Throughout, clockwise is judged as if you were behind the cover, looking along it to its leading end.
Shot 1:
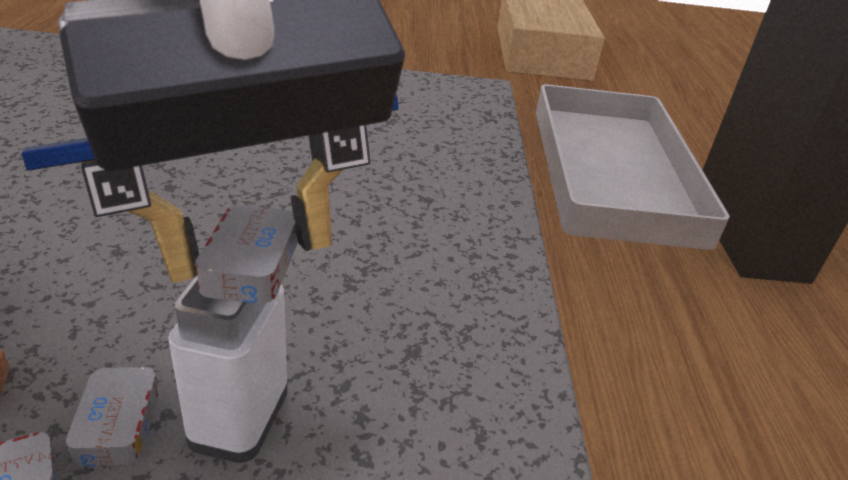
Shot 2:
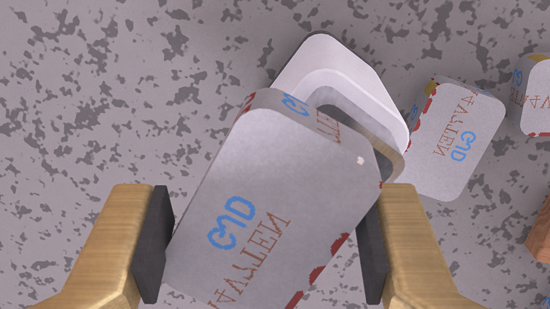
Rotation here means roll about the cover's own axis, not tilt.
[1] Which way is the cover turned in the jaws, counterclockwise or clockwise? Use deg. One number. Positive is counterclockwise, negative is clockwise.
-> -29
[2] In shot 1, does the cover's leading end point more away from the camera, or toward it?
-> Away
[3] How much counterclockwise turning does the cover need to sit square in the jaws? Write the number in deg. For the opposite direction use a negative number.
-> +29
